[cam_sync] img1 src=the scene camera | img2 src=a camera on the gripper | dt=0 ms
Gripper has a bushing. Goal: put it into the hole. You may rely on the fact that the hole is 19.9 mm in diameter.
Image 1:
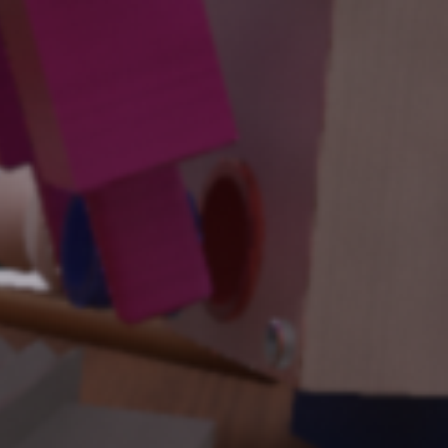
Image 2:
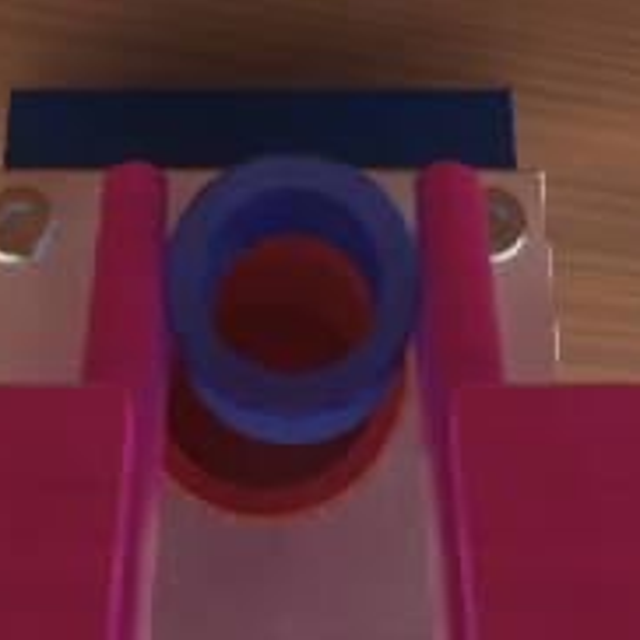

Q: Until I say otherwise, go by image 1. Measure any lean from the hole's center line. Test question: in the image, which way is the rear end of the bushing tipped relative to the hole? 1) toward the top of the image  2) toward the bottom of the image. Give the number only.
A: 1
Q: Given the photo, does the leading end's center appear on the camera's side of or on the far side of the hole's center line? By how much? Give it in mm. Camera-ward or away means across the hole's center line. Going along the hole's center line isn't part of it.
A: Far side, 2 mm
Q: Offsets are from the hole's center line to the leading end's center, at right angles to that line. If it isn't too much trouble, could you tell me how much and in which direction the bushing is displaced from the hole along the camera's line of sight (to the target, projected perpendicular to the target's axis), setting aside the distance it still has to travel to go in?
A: 2 mm away from the camera
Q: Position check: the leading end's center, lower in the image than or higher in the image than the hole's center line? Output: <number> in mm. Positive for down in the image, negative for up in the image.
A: 2
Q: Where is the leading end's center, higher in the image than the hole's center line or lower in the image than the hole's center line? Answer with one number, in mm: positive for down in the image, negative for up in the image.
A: 2
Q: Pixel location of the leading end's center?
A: x=175, y=251
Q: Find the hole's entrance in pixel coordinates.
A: x=221, y=239
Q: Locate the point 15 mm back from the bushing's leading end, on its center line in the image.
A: x=82, y=242
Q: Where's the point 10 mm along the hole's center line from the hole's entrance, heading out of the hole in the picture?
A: x=159, y=236
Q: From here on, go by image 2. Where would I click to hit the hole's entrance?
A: x=266, y=363
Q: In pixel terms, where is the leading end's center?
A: x=291, y=317
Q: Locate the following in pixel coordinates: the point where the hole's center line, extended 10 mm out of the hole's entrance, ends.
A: x=264, y=337
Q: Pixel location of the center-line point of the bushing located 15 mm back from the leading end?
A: x=291, y=279
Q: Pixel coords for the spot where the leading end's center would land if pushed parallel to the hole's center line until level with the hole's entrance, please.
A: x=291, y=334
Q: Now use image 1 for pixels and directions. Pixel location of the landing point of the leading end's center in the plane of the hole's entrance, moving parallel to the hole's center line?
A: x=214, y=253
